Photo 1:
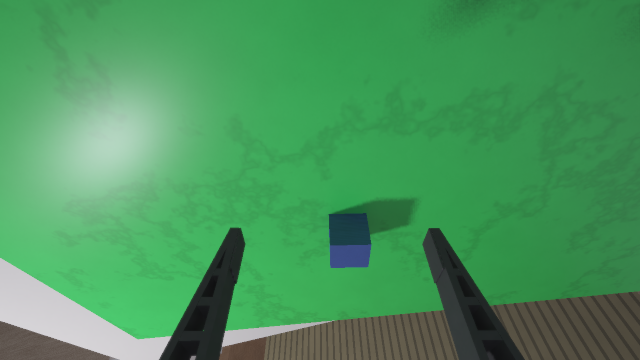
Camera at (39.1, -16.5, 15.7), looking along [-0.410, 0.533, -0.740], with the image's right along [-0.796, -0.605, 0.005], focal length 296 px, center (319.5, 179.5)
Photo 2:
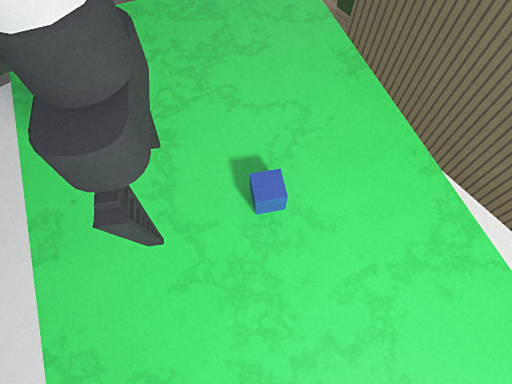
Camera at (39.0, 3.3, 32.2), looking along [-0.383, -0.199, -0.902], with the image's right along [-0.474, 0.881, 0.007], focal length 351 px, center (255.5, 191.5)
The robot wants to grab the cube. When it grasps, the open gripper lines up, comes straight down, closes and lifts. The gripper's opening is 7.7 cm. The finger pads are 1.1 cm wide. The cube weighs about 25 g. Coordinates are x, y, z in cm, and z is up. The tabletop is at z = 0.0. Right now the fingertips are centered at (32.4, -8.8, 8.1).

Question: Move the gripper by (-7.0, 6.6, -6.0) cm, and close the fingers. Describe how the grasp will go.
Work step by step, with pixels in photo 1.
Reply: Open fingertips: (298, 247) and (395, 247)
Their height above the table: 2.0 cm
Way in: clear.
The fingers overlap it by 1.0 cm from their tips.
Width at the pads: 2.9 cm
Once gripped, the pads press on it head-on.
Weight: about 25 g
Center of mass: (348, 240), 0.2 cm horizontally from the middle of where it's gripped
The pads can hold that.
Answer: It's held firmly, and lifts cleanly.

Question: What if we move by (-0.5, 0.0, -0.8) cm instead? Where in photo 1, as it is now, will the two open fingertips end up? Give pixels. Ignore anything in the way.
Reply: (256, 226) and (427, 226)

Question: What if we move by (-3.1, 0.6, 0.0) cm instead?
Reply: (295, 266) and (456, 266)

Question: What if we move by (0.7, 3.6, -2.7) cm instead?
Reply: (209, 223) and (350, 223)

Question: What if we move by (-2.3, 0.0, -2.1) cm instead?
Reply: (292, 218) and (443, 218)
